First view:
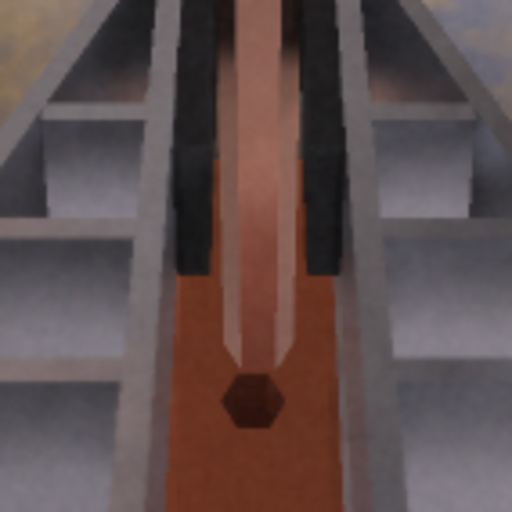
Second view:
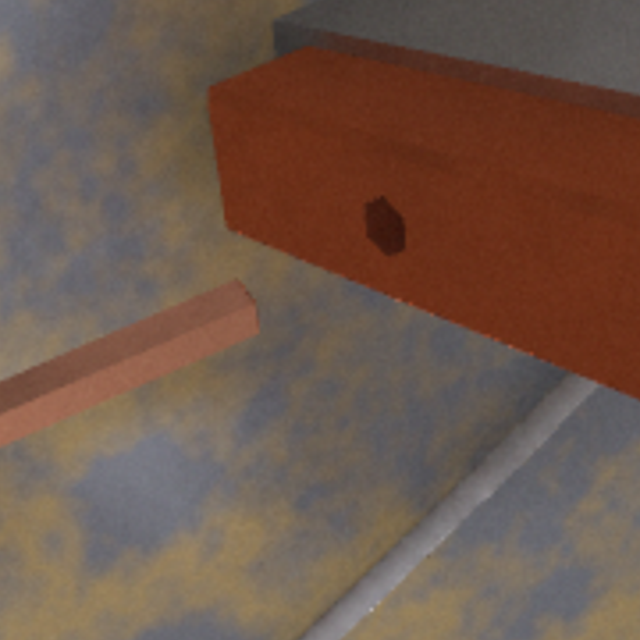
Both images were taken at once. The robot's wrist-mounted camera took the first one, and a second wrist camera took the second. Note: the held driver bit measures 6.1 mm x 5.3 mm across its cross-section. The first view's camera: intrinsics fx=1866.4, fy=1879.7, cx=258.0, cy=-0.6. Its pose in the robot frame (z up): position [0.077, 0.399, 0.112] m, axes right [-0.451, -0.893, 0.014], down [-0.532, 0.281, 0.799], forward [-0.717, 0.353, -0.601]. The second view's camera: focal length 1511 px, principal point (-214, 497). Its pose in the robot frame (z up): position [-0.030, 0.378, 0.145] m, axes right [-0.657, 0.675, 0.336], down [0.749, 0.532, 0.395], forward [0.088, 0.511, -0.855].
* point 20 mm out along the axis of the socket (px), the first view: (260, 302)
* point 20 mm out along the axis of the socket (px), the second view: (200, 308)
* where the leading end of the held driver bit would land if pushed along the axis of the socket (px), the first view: (252, 428)
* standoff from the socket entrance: 17.3 mm
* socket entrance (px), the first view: (253, 401)

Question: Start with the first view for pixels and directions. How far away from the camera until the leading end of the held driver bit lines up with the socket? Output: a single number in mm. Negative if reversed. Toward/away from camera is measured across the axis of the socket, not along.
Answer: 2.8

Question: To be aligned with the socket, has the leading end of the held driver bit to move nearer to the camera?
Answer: no
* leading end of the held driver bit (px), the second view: (244, 307)
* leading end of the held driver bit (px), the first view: (258, 345)
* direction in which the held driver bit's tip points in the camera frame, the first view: [0.00, 0.66, 0.75]

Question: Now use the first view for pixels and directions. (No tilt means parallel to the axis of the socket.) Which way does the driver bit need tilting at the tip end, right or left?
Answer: Left

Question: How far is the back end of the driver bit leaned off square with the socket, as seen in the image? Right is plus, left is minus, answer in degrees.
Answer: -2°
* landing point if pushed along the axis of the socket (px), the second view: (405, 235)
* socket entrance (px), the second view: (384, 226)
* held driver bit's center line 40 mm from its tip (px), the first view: (258, 55)
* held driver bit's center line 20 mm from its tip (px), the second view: (43, 394)
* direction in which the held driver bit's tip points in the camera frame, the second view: [0.91, -0.40, 0.09]

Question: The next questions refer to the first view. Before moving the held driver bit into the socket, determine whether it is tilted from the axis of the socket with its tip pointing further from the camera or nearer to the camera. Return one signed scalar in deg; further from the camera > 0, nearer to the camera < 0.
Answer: -4

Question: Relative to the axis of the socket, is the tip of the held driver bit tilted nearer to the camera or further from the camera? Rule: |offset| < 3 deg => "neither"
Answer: nearer

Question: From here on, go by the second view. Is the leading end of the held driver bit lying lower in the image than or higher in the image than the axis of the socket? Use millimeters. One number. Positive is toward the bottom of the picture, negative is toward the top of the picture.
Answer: 1.5

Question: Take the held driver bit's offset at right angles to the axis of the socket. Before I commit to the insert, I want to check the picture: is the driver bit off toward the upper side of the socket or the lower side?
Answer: It's off toward the lower side in the picture.
